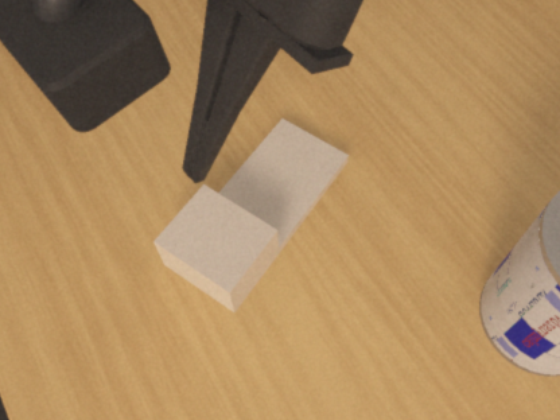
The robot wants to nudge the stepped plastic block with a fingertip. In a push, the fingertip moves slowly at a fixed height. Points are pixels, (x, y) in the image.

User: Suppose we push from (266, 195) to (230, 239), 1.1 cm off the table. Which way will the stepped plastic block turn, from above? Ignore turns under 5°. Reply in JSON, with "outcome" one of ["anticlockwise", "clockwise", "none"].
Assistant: {"outcome": "none"}
